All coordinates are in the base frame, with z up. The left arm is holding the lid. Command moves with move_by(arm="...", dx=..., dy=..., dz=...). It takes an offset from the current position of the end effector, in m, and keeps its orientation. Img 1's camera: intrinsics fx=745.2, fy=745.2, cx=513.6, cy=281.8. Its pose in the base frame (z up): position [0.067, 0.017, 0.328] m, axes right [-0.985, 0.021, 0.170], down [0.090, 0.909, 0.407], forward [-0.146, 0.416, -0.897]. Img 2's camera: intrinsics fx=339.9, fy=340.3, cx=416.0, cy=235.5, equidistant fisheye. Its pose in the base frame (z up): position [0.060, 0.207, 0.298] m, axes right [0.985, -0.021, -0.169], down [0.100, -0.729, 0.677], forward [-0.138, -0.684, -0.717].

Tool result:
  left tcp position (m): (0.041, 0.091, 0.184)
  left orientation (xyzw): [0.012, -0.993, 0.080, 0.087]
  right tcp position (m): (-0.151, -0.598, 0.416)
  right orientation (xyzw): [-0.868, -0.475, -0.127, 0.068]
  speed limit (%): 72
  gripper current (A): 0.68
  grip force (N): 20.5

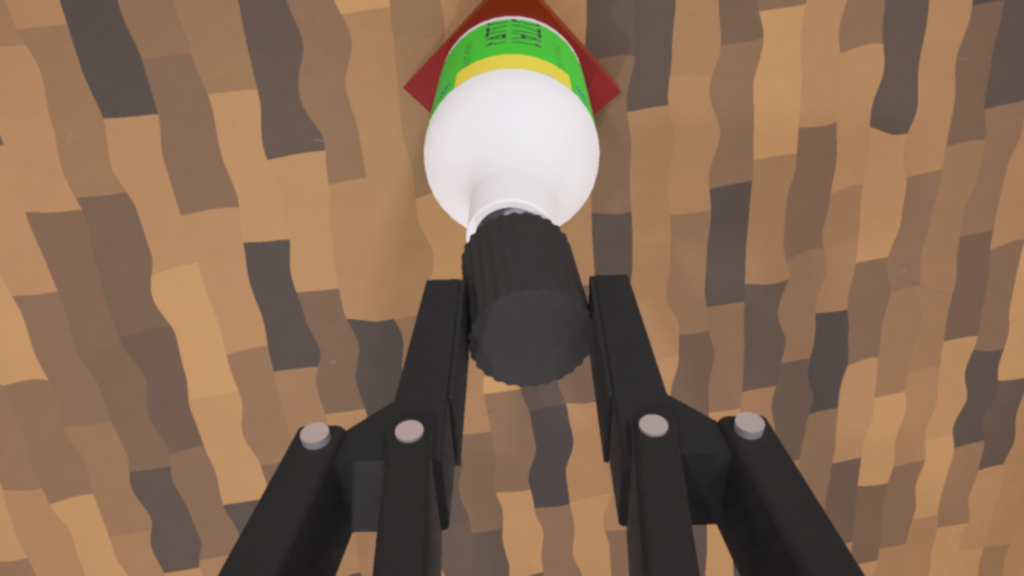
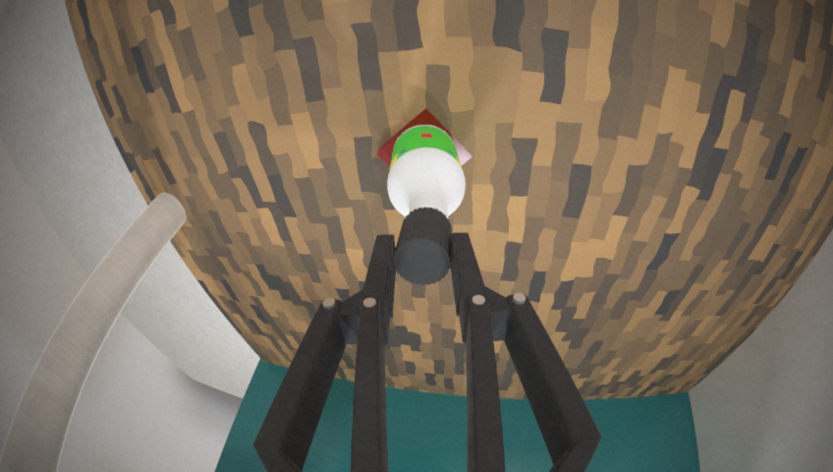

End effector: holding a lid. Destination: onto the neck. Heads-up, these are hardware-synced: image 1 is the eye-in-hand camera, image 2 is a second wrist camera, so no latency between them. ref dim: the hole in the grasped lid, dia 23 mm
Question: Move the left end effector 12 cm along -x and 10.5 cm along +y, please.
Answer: move_by(arm="left", dx=-0.120, dy=0.105, dz=0.000)
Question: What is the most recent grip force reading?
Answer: 20.5 N
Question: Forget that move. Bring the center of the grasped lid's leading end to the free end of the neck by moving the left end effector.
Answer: move_by(arm="left", dx=0.000, dy=-0.002, dz=-0.007)
